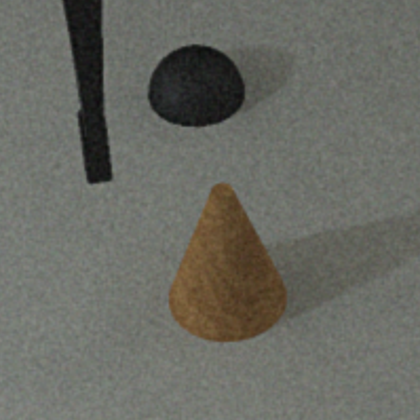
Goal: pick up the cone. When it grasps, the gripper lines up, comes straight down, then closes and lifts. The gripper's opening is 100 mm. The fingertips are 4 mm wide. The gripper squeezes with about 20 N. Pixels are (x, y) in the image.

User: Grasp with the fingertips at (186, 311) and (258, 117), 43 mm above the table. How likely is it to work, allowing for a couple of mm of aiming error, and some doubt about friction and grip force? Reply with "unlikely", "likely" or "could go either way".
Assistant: likely
